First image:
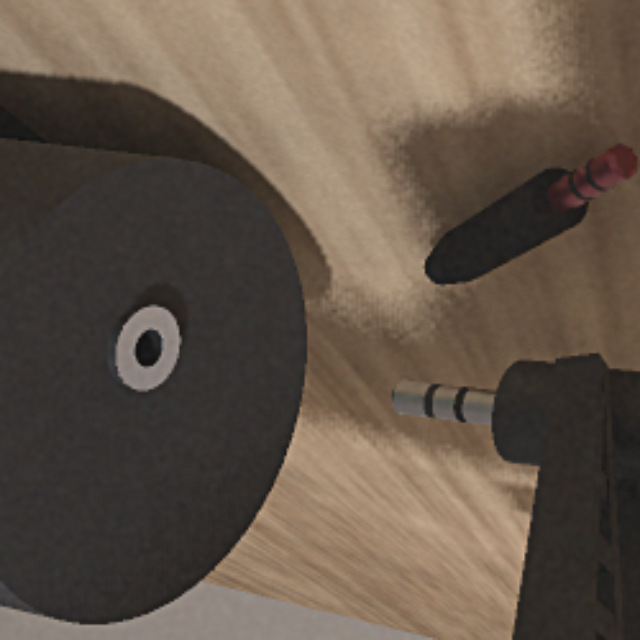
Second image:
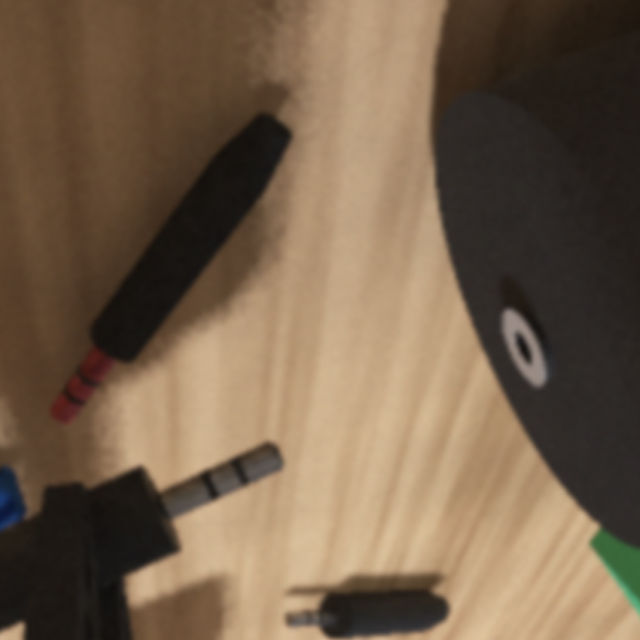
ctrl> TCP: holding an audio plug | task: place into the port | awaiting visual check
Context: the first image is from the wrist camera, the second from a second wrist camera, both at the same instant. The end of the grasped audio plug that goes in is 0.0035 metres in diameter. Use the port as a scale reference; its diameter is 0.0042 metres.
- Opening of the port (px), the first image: [148, 348]
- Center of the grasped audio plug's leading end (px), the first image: [398, 396]
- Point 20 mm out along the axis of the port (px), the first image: [306, 374]
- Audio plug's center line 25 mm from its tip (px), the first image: [618, 422]
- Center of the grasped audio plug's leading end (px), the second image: [280, 452]
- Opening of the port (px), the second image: [523, 347]
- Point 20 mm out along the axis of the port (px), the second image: [366, 419]
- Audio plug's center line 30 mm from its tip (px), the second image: [29, 568]
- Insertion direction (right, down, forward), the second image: [0.91, -0.41, 0.03]
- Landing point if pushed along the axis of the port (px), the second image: [525, 342]
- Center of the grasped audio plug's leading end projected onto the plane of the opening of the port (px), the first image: [156, 355]

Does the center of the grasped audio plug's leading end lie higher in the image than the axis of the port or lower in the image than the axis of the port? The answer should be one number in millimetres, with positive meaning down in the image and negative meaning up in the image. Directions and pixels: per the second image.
-0.5

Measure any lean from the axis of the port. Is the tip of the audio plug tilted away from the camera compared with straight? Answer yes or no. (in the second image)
no

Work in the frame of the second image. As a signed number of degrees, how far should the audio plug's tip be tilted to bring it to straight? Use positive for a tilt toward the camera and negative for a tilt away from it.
-4.3°

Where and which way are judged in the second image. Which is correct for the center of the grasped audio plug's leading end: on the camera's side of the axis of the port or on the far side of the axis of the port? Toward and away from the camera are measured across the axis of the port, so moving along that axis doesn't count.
Camera's side

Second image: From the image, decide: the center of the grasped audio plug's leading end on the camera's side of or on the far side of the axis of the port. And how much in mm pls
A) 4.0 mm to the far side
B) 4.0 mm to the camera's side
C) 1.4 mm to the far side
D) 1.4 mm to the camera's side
D

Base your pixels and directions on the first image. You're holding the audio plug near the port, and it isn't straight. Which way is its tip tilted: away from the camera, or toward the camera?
away

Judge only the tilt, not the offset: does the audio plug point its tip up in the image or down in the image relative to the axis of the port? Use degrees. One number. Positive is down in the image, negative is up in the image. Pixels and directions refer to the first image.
2.5
